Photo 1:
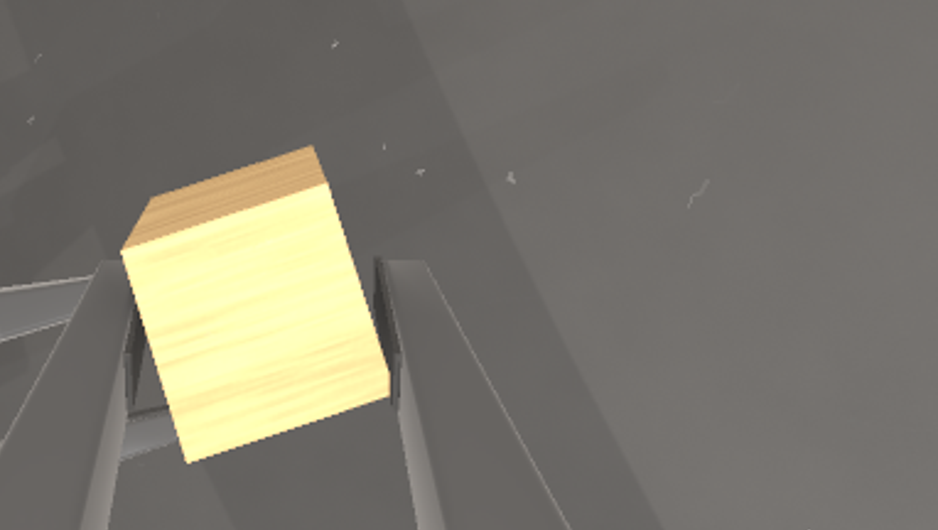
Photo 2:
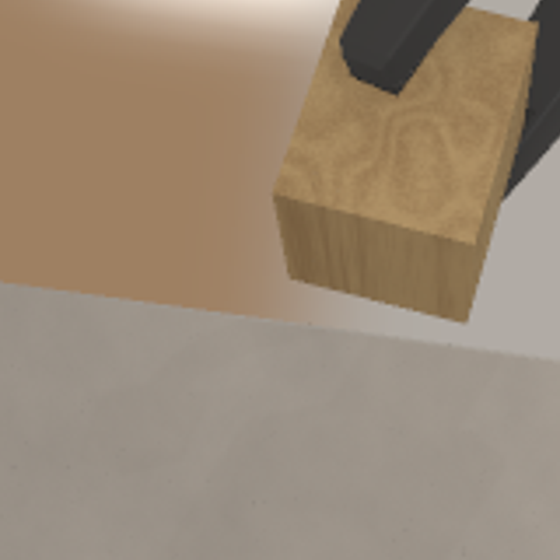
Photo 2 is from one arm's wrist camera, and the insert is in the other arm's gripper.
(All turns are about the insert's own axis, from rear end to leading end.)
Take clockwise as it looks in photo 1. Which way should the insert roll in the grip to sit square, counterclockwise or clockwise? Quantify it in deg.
clockwise, 18.0 degrees

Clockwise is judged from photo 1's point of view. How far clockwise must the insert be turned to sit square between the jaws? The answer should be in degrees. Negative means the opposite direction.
+18.0

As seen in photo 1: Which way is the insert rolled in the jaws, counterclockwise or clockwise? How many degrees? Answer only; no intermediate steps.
counterclockwise, 18.0 degrees
